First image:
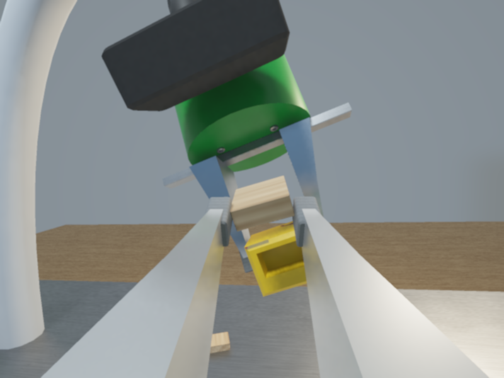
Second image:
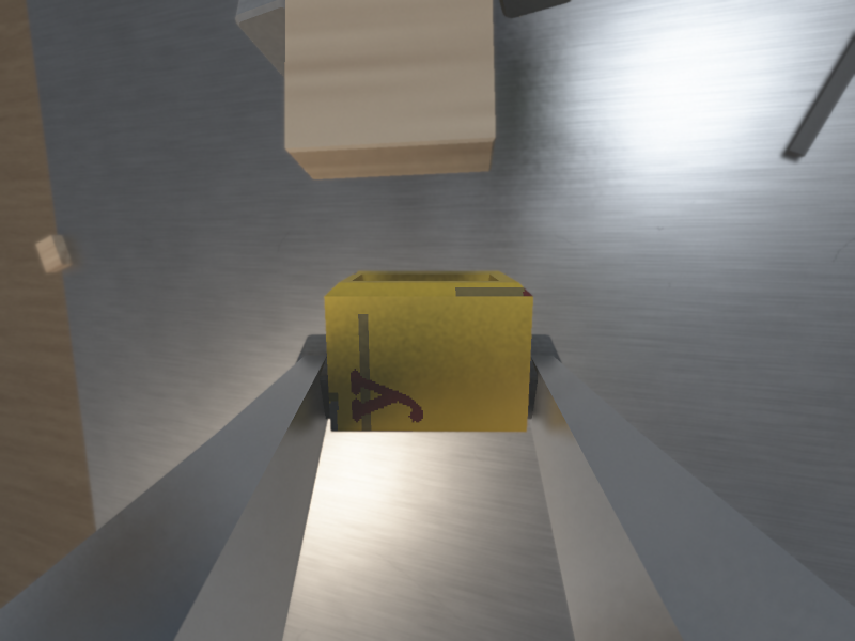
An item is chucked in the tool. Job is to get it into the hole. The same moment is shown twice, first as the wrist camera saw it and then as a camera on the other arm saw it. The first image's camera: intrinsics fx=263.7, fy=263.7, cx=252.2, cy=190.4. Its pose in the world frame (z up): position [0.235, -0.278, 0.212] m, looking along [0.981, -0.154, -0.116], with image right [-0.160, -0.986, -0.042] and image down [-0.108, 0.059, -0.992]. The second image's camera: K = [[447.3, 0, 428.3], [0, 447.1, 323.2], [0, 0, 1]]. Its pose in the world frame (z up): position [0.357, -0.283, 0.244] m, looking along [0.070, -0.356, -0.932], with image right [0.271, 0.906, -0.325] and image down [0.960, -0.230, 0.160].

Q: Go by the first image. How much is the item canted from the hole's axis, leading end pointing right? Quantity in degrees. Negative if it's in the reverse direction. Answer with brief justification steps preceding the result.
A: Leading end at (262, 191)
20 mm back along its center line: (262, 209)
If it were straight, that would be at (256, 196)
The difference has a component of 6.1 px right
At about 2.88 px/mm, that's 6.1 / 2.88 = 2.1 mm
Its rear end leans asin(2.1 / 20) = 6° that way, so its leading end points left
Answer: -6

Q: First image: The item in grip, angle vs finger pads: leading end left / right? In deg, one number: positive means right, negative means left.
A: 0

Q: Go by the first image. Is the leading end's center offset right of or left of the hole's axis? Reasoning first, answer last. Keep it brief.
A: Leading end at (262, 191), hole at (285, 258)
Gap along the axis ≈ 15.7 mm
Pushed straight in, it lands at (265, 188)
Its miss has a component of 20.6 px left
Scale that way ≈ 2.09 px/mm
Offset = 20.6 / 2.09 = 9.9 mm
Answer: left

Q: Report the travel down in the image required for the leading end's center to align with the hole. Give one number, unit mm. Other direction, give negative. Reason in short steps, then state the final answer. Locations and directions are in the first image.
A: Leading end at (262, 191), hole at (285, 258)
Gap along the axis ≈ 15.7 mm
Pushed straight in, it lands at (265, 188)
Its miss has a component of 69.4 px up in the image
Scale that way ≈ 2.05 px/mm
Offset = 69.4 / 2.05 = 33.9 mm
Answer: 33.9

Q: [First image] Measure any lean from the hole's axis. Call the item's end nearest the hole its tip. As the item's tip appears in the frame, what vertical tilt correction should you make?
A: Tip tilted down

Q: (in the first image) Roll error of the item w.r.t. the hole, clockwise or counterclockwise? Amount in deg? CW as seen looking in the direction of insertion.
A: clockwise, 5°

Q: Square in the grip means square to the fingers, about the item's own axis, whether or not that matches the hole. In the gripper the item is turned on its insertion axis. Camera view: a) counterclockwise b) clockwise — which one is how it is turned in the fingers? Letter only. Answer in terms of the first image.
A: a

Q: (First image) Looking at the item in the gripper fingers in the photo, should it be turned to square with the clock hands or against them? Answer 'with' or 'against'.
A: with

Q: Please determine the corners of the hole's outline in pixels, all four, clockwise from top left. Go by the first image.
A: (256, 253), (306, 237), (316, 262), (265, 278)

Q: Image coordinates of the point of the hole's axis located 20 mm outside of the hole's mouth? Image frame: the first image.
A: (284, 274)

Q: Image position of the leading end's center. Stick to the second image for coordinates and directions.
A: (394, 162)

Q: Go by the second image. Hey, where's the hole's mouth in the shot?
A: (425, 277)

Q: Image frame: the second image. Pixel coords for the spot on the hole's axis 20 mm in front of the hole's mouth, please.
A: (425, 166)

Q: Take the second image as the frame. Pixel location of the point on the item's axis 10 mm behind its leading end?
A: (393, 70)

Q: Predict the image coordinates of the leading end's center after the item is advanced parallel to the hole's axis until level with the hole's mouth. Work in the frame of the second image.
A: (396, 309)
